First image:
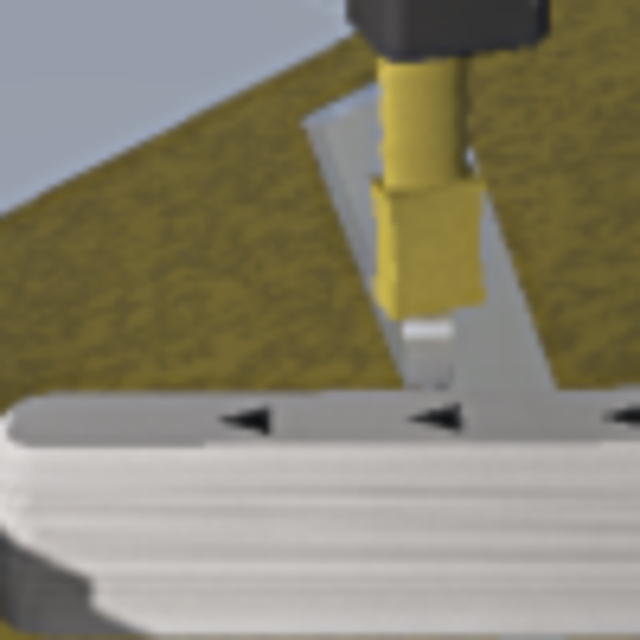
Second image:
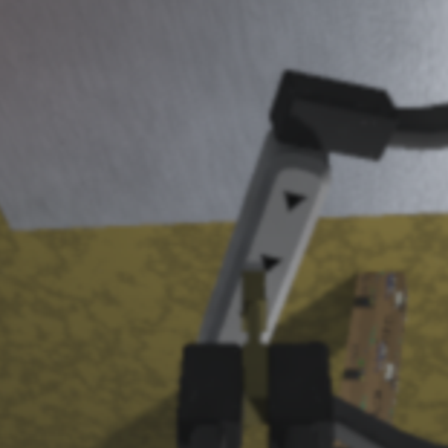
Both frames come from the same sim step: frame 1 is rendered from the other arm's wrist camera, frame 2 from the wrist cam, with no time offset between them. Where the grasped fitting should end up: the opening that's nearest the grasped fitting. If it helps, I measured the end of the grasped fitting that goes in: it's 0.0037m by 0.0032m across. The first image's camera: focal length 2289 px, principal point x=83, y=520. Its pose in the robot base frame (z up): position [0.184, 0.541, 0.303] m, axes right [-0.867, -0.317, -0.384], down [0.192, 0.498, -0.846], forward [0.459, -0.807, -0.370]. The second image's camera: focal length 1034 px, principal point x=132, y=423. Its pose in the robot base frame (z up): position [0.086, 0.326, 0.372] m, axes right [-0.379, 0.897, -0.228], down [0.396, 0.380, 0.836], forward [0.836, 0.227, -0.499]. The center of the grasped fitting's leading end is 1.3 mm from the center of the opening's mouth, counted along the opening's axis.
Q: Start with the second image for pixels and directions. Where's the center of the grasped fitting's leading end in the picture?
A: x=253, y=265
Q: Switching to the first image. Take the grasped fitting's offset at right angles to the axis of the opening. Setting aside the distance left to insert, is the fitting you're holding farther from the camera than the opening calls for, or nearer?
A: Farther
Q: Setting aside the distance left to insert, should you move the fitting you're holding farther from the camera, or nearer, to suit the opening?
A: Nearer
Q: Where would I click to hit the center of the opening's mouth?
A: x=443, y=418
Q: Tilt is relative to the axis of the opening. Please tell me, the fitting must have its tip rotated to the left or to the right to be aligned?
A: To the left.
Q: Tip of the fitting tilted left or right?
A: Right
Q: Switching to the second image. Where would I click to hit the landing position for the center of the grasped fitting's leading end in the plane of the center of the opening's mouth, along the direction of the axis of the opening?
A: x=253, y=261
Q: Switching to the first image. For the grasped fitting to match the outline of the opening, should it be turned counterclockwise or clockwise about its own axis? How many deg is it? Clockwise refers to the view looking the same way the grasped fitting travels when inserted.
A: Unclear from this view: probably between 38.0 degrees clockwise and 0.0 degrees. A closer look or another angle would help.
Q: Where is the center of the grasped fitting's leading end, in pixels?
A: x=432, y=383
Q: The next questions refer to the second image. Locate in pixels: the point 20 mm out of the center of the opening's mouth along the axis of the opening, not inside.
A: x=271, y=318
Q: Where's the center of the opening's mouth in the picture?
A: x=269, y=262
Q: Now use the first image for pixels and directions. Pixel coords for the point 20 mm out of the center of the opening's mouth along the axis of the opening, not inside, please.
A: x=447, y=175
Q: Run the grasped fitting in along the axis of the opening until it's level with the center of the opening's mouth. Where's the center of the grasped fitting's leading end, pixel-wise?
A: x=432, y=398
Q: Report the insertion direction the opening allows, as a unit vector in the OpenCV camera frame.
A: [0.06, 0.86, 0.51]
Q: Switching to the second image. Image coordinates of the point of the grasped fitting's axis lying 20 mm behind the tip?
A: x=254, y=325
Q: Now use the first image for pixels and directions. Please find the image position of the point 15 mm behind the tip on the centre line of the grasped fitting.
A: x=427, y=206
